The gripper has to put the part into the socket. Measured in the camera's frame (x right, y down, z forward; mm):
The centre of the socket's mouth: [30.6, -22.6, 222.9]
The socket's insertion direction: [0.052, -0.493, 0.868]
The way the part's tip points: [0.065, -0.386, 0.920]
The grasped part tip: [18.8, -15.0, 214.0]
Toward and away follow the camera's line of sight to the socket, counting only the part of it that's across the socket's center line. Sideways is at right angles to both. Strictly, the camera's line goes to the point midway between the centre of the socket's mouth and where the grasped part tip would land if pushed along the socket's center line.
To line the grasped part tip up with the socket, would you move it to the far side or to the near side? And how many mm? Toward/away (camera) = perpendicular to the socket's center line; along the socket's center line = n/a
Near side, 0.5 mm
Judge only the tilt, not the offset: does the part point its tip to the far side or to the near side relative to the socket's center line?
Far side
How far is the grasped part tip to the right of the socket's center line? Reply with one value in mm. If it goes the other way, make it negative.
-11.4
